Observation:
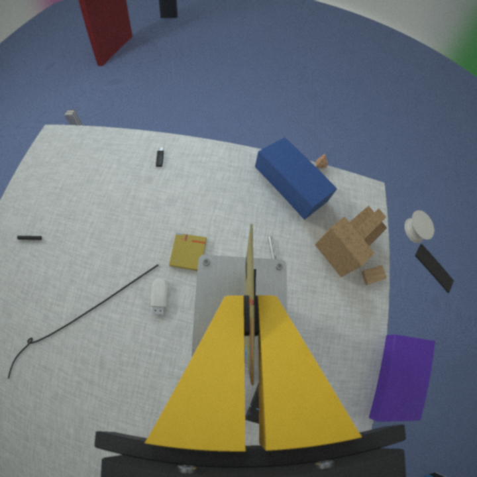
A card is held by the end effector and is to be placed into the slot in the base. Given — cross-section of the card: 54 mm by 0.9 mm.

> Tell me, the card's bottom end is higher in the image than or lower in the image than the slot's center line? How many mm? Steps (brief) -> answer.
Leading end at (245, 309), slot at (254, 308)
Gap along the axis ≈ 4.1 mm
Pushed straight in, it lands at (244, 310)
Its miss has a component of 1.5 px toward the bottom of the picture
Scale that way ≈ 1.49 px/mm
Offset = 1.5 / 1.49 = 1.0 mm
Final answer: 1.0 mm lower
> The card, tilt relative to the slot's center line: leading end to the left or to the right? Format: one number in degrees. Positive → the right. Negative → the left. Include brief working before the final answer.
Leading end at (245, 309)
50 mm back along its center line: (248, 307)
If it were straight, that would be at (256, 298)
The difference has a component of 8.4 px to the left
At about 2.17 px/mm, that's 8.4 / 2.17 = 3.9 mm
Its tail end leans asin(3.9 / 50) = 4° that way, so its leading end points to the right
Final answer: 4
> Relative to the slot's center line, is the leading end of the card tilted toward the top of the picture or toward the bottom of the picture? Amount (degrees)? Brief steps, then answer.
Leading end at (245, 309)
50 mm back along its center line: (248, 307)
If it were straight, that would be at (256, 298)
The difference has a component of 8.6 px toward the bottom of the picture
At about 2.15 px/mm, that's 8.6 / 2.15 = 4.0 mm
Its tail end leans asin(4.0 / 50) = 5° that way, so its leading end points toward the top of the picture
Final answer: 5 degrees up
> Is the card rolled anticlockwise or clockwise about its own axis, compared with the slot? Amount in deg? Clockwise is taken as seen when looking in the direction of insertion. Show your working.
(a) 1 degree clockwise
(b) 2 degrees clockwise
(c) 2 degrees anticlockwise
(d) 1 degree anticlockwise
Across its leading end, its midline runs from (245, 270) to (245, 348)
Matched to the slot, that would run from (246, 270) to (243, 348)
So it's rolled about 2° anticlockwise
Final answer: c
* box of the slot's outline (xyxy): [251, 269, 256, 349]
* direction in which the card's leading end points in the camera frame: [0.00, 0.29, 0.96]
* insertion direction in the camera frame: [-0.08, 0.37, 0.93]
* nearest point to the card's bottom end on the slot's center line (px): (254, 308)
